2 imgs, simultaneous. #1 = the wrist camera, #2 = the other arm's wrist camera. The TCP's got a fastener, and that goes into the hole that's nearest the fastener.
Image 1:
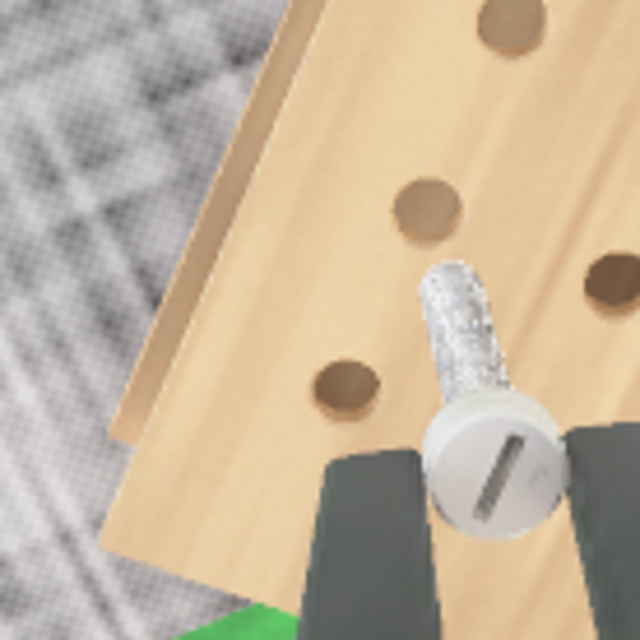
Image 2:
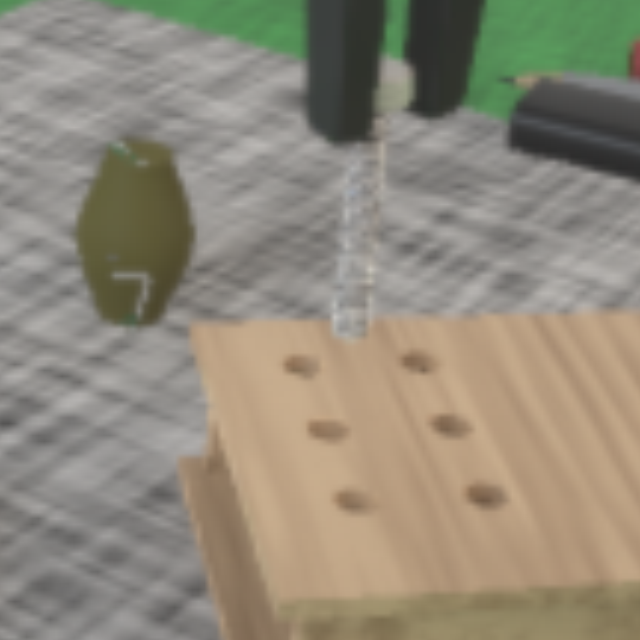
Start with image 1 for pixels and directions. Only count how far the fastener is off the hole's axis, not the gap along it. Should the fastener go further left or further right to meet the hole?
left
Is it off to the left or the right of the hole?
right
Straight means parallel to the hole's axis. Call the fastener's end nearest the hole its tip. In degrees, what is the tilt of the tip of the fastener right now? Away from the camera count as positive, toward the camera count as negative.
+2°
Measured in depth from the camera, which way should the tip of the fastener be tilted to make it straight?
Toward the camera
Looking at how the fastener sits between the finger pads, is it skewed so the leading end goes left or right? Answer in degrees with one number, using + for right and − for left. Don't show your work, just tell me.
-1
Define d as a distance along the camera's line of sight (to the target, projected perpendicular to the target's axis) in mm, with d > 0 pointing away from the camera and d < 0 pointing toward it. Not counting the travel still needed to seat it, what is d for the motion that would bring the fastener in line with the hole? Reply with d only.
-1
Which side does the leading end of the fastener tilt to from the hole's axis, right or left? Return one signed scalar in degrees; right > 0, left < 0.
-1
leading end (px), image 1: (451, 289)
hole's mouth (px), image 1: (428, 212)
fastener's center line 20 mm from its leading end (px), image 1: (474, 384)
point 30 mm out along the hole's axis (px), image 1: (455, 354)
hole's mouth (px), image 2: (328, 428)
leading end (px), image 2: (349, 332)
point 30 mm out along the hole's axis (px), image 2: (352, 225)
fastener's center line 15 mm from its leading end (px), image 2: (360, 226)
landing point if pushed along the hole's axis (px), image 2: (337, 429)
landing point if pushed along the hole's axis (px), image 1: (438, 223)
